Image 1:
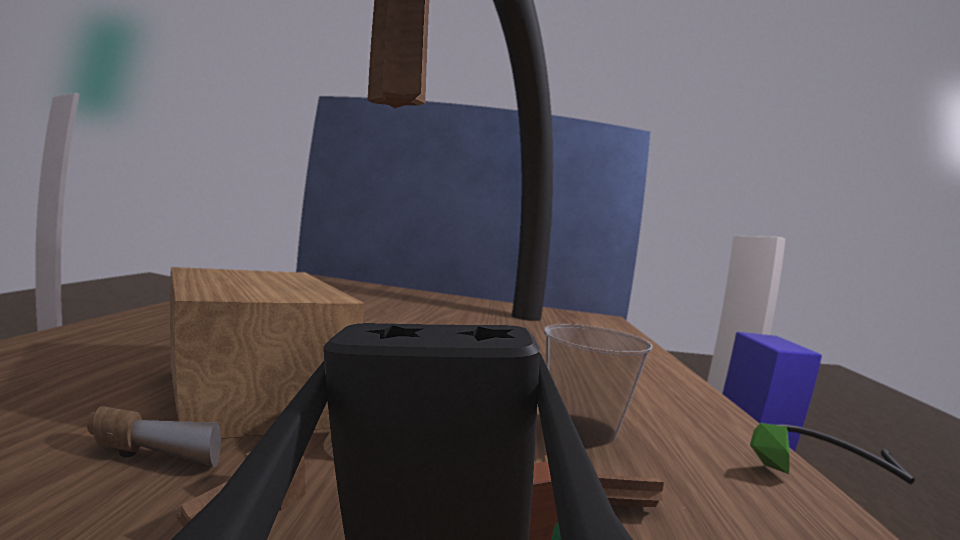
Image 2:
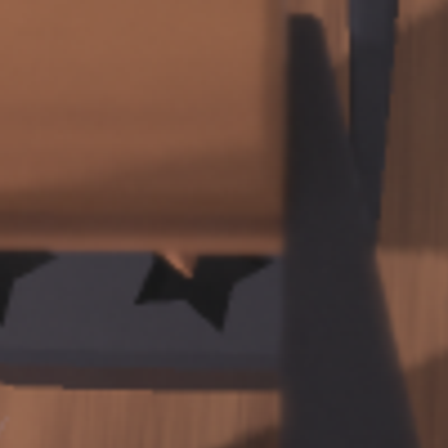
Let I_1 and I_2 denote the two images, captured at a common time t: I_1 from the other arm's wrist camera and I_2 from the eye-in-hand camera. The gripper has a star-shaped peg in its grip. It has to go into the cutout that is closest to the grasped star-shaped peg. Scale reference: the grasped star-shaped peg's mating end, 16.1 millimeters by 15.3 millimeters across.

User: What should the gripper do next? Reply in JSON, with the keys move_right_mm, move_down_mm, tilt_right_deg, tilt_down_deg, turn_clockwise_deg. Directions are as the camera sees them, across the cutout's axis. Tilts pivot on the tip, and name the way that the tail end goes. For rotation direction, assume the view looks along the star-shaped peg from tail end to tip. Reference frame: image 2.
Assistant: {"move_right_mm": 0.0, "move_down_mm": 0.0, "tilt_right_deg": 0, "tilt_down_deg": 0, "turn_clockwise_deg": 0}
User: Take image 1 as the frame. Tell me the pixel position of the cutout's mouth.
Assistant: (396, 332)
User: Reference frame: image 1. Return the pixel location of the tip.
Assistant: (397, 102)
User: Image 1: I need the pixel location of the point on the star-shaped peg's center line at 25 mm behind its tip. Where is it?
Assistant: (402, 19)
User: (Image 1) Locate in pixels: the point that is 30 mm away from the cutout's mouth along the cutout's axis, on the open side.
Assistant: (395, 219)
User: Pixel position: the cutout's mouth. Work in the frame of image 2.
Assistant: (198, 259)
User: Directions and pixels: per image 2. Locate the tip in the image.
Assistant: (161, 184)
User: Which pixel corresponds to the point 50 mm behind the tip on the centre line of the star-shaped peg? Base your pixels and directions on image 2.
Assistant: (104, 64)
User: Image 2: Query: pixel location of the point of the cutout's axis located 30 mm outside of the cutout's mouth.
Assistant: (182, 228)
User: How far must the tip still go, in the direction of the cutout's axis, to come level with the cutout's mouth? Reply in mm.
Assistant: 61.7 mm
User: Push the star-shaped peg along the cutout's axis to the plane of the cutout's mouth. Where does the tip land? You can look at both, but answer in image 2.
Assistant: (198, 259)
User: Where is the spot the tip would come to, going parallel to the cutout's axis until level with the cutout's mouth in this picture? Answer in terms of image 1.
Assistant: (396, 332)
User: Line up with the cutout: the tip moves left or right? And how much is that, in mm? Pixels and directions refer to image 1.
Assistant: 0.0 mm
